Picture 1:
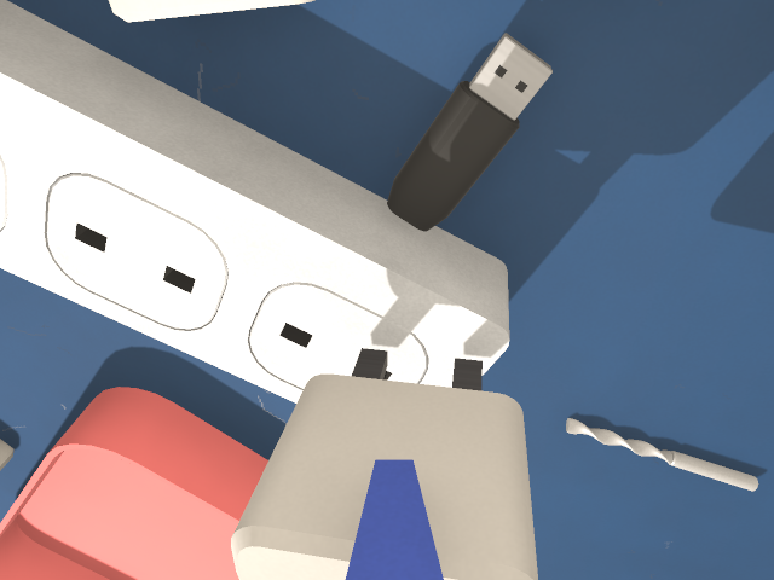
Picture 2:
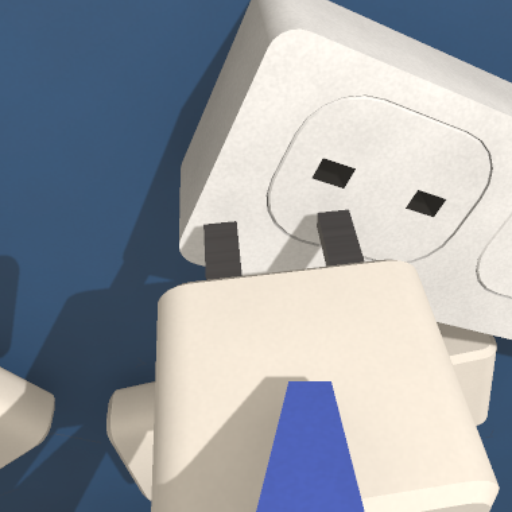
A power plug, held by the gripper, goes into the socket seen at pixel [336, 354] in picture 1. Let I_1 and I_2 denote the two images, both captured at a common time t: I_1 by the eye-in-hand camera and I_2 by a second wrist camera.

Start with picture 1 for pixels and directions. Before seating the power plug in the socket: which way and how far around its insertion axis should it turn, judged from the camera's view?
clockwise 26.6°
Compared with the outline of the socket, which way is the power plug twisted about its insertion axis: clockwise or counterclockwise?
It's twisted counterclockwise.
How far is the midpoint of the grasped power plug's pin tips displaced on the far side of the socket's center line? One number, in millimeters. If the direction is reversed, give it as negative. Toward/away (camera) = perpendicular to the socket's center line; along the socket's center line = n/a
-8.2
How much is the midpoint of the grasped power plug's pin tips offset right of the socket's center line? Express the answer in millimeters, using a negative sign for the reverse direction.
+20.2
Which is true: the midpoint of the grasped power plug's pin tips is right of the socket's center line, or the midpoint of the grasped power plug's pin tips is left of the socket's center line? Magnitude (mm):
20.2 mm right
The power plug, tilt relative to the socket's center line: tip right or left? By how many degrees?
1.4° right
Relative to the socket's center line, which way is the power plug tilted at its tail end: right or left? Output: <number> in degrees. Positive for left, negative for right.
+1.4
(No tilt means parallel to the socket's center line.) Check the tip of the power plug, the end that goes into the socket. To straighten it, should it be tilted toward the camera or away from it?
Toward the camera
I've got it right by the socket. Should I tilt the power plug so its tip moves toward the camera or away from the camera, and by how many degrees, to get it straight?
Tip toward the camera, 7.2°
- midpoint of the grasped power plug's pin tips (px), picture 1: (420, 360)
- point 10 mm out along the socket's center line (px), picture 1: (325, 383)
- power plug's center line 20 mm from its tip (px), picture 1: (409, 417)
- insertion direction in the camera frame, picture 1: [0.17, -0.57, 0.80]
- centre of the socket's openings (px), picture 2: (381, 189)
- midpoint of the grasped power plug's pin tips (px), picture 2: (277, 222)
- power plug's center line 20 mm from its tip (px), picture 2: (291, 305)
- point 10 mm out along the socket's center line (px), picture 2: (395, 219)
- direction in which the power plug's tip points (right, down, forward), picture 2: [-0.15, -0.67, 0.73]
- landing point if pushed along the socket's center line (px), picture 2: (275, 214)
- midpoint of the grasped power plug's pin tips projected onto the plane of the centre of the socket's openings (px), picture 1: (422, 353)
